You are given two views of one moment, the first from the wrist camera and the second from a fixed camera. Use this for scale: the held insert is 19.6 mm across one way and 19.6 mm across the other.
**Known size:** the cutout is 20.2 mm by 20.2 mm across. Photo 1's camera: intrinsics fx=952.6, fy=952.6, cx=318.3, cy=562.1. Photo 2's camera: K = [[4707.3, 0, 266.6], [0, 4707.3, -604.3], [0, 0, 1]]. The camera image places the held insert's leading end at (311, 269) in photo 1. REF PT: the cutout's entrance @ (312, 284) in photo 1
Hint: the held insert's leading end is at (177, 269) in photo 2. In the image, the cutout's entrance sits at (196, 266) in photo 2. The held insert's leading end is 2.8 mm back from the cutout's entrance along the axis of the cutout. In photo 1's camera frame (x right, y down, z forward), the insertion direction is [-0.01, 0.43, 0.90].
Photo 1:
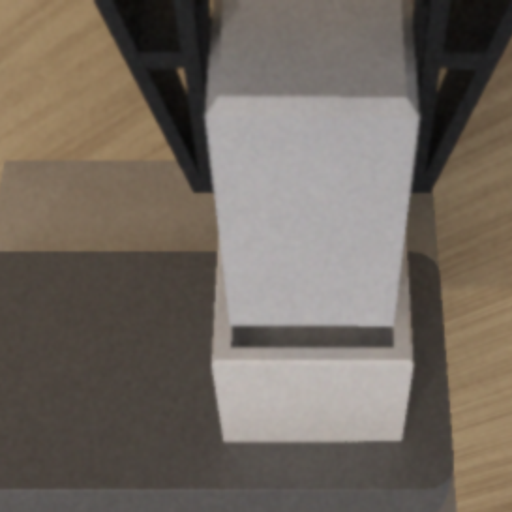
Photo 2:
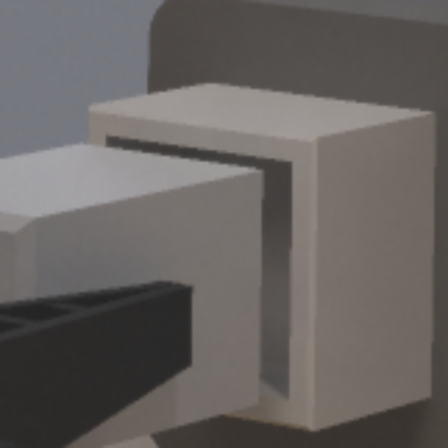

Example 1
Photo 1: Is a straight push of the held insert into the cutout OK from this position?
Yes. It's lined up and straight, so push it straight in.
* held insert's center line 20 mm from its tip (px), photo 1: (312, 137)
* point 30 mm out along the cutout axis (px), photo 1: (312, 76)
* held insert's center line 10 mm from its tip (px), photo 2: (103, 287)
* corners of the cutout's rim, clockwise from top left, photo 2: (106, 135), (292, 161), (289, 400), (102, 367)
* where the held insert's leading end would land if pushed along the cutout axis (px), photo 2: (197, 265)
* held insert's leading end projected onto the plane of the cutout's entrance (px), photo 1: (311, 284)

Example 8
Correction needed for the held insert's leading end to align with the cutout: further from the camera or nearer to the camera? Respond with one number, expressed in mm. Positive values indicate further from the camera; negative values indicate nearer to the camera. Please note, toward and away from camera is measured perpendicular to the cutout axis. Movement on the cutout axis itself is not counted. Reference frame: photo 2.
0.1

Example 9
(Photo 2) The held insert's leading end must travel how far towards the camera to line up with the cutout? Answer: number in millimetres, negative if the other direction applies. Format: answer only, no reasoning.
-0.1
